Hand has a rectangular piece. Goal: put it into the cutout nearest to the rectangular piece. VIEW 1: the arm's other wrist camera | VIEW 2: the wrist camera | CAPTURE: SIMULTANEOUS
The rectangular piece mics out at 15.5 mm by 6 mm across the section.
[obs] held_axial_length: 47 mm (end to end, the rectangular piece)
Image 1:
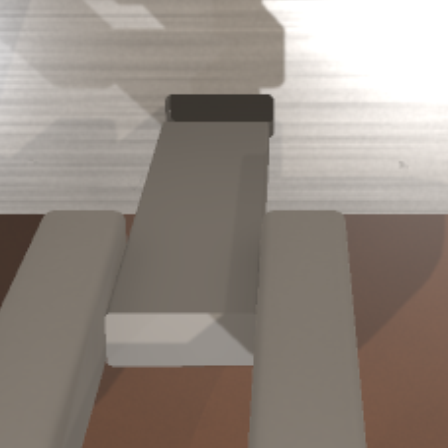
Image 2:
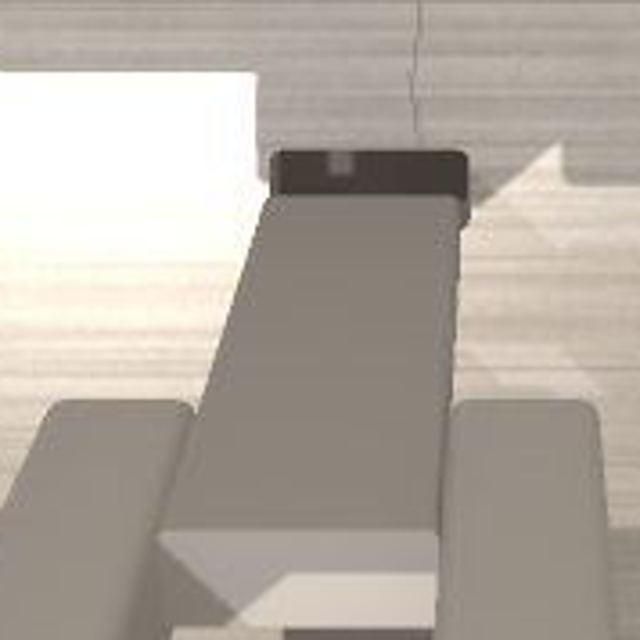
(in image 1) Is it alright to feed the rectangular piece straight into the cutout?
Yes. It's lined up and straight, so push it straight in.
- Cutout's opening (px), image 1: [220, 116]
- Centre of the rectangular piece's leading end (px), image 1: [215, 140]
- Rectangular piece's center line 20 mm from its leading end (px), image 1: [204, 209]
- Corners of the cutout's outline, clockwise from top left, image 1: [165, 94], [274, 94], [274, 138], [166, 138]
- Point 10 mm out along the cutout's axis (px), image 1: [215, 144]
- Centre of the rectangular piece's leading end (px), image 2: [362, 232]
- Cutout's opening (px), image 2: [370, 190]
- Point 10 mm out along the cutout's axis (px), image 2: [361, 240]
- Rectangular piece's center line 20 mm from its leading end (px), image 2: [340, 351]
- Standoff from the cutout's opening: 8.6 mm
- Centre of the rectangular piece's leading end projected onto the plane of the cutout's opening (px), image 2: [370, 190]
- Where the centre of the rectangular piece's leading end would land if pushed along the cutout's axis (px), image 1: [220, 116]
